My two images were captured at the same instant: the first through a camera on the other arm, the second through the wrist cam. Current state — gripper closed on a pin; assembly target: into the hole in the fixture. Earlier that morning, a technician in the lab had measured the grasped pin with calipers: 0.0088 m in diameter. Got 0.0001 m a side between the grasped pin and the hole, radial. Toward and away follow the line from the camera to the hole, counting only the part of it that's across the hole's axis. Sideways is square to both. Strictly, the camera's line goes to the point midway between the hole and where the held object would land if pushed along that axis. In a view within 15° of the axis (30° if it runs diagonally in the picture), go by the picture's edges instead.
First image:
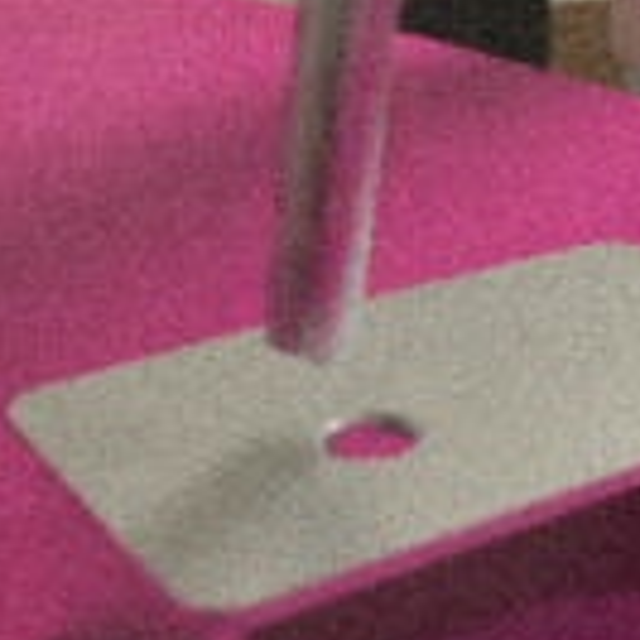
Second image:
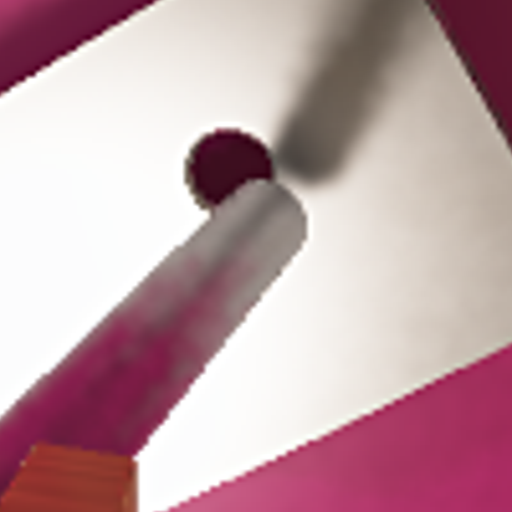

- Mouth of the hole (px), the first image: [369, 435]
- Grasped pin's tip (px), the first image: [309, 351]
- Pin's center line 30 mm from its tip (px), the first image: [345, 28]
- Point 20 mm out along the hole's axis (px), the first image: [360, 230]
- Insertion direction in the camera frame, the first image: [-0.04, 0.87, 0.49]
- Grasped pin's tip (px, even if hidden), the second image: [268, 219]
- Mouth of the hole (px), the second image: [230, 174]
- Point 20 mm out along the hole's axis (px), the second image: [192, 241]
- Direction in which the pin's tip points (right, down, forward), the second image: [0.16, -0.24, 0.96]
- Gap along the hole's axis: 7.9 mm
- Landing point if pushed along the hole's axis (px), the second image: [279, 194]
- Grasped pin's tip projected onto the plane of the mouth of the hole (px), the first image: [314, 429]
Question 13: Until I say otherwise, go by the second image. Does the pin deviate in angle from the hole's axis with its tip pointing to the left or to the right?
Right
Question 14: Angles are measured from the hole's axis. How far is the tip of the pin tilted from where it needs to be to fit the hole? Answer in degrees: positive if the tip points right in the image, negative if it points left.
+7.6°
